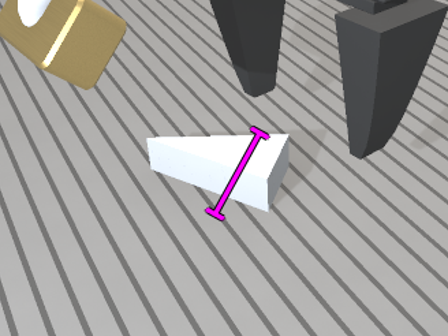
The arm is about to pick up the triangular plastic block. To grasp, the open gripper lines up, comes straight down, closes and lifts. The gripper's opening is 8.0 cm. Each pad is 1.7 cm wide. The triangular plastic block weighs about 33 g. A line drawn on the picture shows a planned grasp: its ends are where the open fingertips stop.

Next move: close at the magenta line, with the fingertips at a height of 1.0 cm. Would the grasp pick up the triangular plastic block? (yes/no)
yes
